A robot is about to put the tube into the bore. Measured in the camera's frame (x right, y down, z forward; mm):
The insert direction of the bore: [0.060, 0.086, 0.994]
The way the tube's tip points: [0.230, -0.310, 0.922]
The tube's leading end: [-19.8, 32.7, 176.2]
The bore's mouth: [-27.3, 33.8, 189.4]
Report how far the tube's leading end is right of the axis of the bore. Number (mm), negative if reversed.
8
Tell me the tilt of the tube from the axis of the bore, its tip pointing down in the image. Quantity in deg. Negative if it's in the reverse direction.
-23
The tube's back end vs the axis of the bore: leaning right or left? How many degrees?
left, 10 deg
